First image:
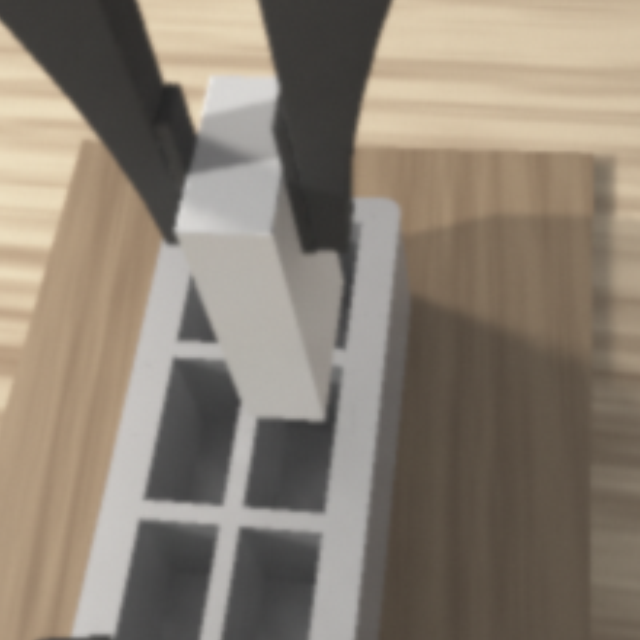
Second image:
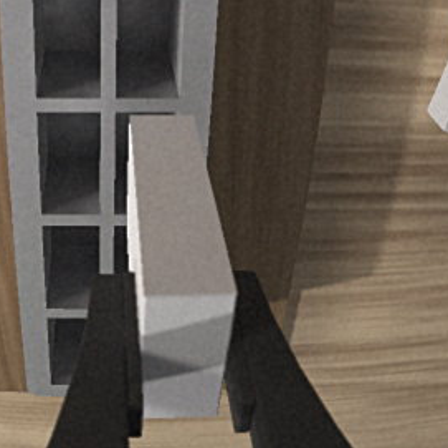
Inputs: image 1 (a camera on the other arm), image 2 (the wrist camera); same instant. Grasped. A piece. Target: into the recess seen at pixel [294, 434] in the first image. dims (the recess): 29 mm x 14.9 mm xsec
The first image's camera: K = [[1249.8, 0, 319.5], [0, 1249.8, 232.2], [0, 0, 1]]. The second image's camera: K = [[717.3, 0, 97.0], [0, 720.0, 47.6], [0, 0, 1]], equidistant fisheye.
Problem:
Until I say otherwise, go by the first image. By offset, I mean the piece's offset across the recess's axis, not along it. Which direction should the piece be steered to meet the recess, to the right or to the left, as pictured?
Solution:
It should be steered to the left.
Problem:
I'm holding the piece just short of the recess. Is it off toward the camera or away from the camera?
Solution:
It's off away from the camera.
